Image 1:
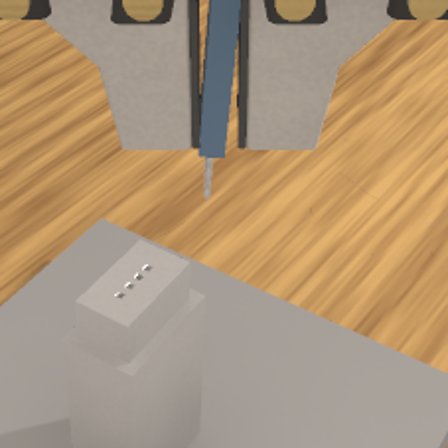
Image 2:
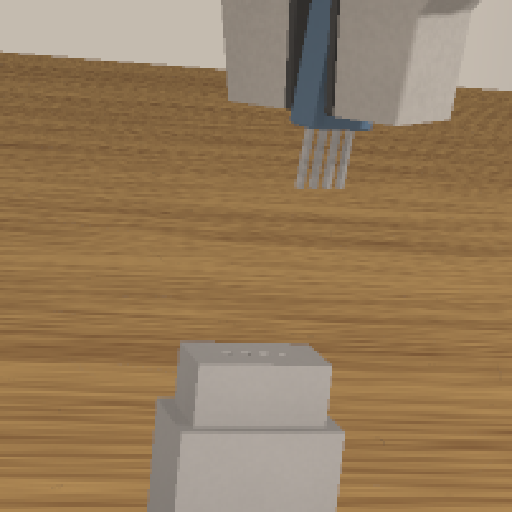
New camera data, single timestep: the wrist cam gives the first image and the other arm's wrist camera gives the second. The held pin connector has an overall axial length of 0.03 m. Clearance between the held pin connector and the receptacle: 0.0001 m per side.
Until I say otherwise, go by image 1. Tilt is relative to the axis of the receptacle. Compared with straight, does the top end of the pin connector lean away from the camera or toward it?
away

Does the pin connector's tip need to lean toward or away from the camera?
It needs to lean away from the camera.

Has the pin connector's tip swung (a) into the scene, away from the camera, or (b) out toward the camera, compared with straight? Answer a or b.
b

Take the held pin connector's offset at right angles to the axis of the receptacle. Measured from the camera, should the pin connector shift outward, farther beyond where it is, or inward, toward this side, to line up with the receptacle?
Outward

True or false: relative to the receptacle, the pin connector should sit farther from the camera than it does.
True

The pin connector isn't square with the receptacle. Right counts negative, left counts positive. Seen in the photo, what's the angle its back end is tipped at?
-3°

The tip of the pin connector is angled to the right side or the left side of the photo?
It is angled to the left side.

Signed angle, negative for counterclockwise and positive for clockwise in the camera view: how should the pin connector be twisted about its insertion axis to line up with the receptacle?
32°

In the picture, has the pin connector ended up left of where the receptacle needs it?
No

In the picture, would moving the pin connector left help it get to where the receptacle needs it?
Yes
